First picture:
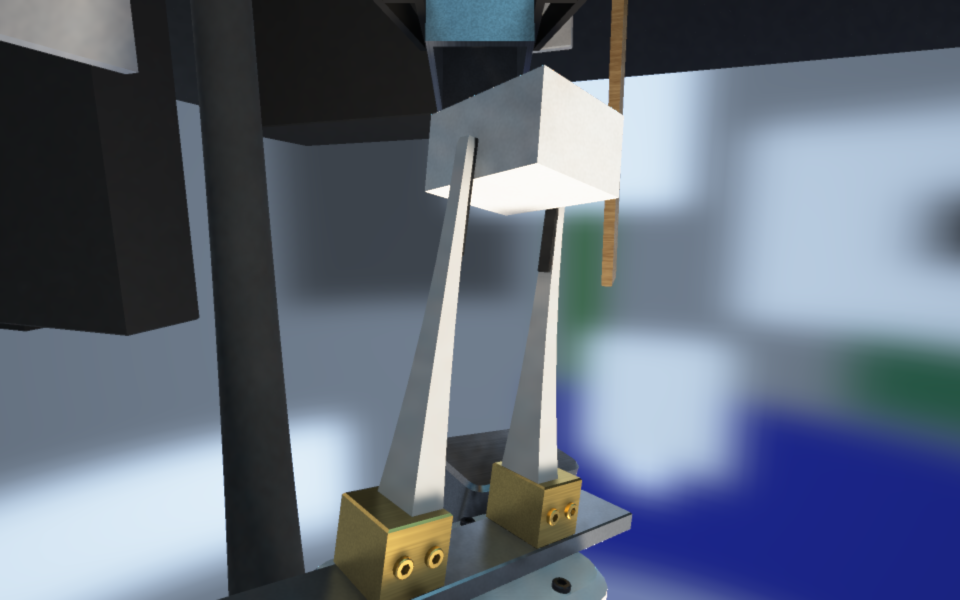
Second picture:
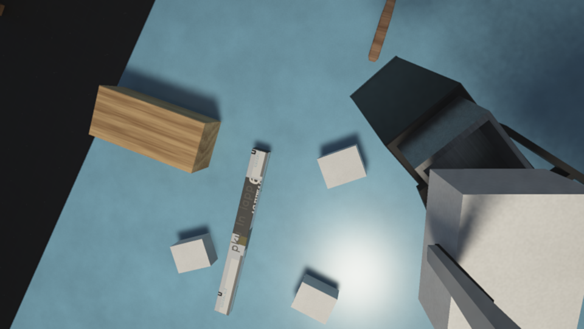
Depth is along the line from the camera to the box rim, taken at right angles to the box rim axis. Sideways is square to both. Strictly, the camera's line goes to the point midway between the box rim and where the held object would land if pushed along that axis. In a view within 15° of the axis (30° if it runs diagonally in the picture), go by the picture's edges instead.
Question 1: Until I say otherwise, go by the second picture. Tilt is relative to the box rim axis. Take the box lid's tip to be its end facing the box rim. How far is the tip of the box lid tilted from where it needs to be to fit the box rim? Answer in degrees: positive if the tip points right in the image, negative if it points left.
-5°
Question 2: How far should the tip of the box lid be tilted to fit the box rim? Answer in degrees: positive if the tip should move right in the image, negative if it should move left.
+5°
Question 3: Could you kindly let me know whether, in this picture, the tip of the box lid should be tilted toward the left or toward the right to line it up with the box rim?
The tip should be tilted toward the right.
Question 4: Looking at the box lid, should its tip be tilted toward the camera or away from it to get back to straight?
toward
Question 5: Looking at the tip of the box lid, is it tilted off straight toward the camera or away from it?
Away
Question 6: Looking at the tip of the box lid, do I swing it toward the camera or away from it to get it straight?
Toward
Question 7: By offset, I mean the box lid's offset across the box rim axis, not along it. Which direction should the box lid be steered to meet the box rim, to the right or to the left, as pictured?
It should be steered to the right.
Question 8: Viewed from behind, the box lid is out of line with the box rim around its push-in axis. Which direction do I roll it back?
Counterclockwise
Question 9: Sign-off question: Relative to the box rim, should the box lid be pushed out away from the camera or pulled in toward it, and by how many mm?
In toward the camera, 4.4 mm
